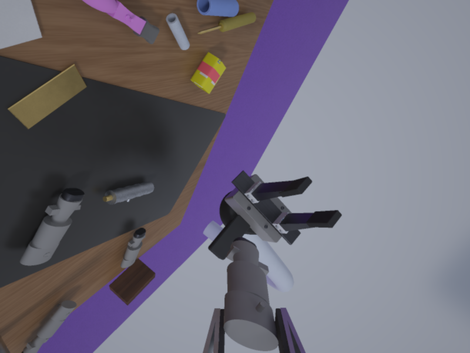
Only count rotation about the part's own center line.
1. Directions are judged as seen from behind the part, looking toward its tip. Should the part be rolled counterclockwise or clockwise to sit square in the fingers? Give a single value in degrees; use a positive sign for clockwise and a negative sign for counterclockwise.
-31.9

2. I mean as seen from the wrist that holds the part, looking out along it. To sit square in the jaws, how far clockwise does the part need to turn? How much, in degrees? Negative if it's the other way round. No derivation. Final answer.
-31.9

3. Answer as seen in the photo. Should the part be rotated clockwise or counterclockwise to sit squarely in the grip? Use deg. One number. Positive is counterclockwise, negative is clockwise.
31.9
